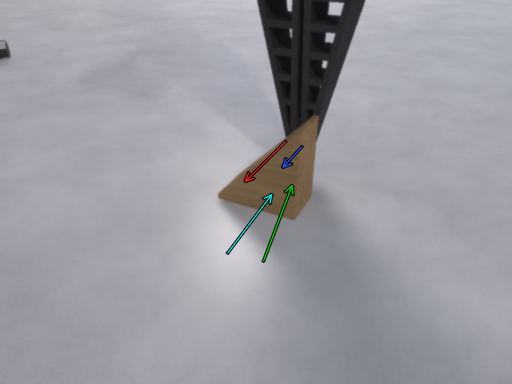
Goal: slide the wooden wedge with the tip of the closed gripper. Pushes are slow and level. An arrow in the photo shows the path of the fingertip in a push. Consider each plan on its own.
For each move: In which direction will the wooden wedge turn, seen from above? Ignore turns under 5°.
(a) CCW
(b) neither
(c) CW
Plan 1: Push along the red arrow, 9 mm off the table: a
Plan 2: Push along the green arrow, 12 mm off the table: a
